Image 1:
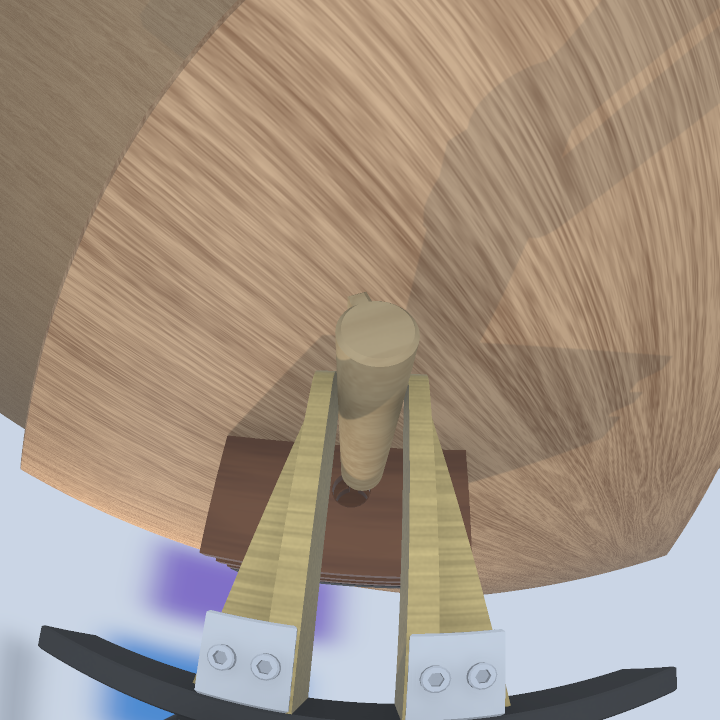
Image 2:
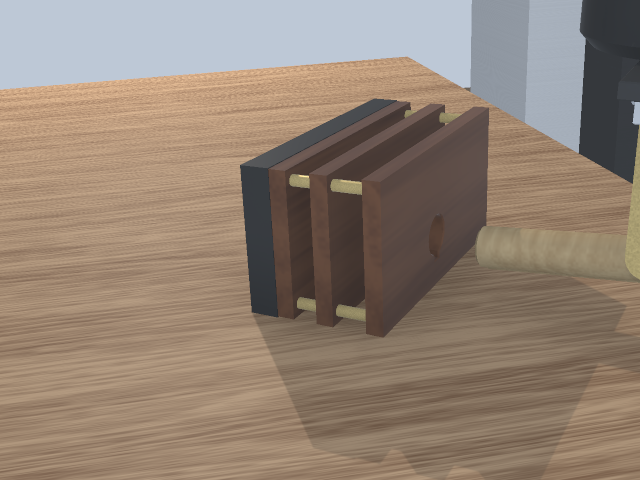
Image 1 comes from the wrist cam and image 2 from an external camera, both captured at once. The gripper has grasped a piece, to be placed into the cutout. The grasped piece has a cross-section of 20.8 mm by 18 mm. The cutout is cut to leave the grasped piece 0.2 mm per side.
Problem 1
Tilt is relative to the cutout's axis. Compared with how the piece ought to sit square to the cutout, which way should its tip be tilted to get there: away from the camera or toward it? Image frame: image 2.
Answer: Toward it
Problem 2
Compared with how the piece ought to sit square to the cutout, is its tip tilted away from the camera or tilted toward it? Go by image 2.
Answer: Away from the camera
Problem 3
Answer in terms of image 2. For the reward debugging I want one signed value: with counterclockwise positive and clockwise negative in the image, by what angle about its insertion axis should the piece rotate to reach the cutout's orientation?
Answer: -26°
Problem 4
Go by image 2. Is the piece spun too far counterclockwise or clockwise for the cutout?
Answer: Counterclockwise
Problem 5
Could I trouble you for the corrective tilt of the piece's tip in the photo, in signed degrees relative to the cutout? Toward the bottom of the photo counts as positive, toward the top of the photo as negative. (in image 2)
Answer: -3°
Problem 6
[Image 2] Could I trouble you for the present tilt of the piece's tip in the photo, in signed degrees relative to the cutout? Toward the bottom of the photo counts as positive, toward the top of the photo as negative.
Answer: +3°
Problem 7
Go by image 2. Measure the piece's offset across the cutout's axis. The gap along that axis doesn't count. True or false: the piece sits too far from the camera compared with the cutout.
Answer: False
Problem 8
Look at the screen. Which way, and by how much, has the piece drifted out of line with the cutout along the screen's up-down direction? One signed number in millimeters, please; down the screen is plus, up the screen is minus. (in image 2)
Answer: +2.2 mm
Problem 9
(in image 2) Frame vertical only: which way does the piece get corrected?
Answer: Toward the top
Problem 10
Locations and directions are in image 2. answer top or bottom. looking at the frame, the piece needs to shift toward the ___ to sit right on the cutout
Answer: top
